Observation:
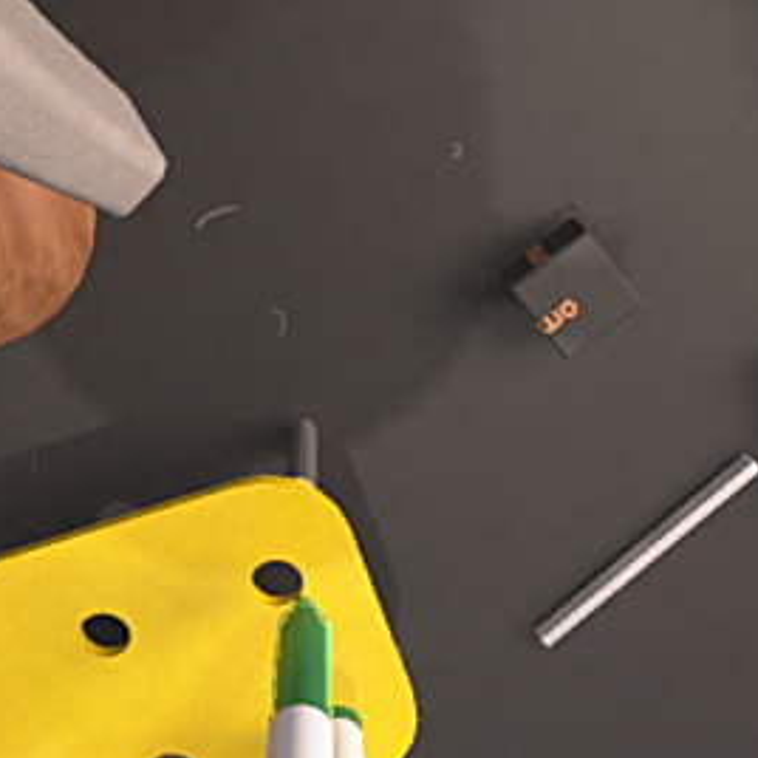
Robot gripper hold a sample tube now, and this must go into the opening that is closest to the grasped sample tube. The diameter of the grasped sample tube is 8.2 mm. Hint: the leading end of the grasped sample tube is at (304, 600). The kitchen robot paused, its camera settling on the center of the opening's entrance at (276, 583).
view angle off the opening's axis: 35 degrees
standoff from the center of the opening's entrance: 7.3 mm
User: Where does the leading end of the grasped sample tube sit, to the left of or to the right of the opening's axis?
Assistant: right
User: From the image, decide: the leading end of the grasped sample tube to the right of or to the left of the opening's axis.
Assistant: right
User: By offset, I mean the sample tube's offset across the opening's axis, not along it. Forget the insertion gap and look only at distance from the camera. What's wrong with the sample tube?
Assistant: Too close to the camera.
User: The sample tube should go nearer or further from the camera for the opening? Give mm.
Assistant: Further, 2.1 mm.
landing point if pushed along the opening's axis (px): (304, 572)
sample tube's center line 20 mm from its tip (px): (301, 689)
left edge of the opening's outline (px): (249, 582)
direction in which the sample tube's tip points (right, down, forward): [0.00, -0.30, 0.95]
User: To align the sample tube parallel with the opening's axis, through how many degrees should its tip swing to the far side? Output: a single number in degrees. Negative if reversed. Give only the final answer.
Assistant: 0
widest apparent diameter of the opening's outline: 54 px
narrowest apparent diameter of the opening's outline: 46 px
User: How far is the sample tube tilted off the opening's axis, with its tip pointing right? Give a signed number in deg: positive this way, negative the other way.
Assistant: 1
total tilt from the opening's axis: 1 degree
